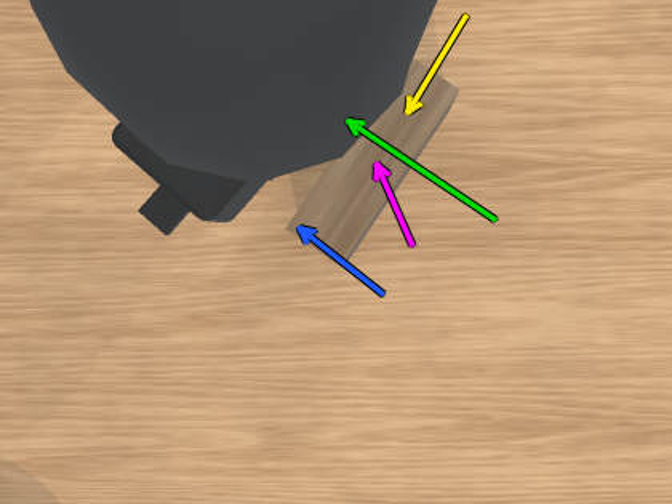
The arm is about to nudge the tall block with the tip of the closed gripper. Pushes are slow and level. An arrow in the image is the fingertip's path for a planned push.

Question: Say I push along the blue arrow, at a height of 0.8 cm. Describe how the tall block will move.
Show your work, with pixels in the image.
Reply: The push goes from (382, 293) to (300, 228).
In the image, it goes mostly left.
The center of mass is at (373, 165). Projected to the push's height, it's at (374, 170).
The push's line passes below the center of mass.
Pushing left, below the center of mass, turns it clockwise.
Answer: It slides, and turns clockwise by about 25° (seen from above).
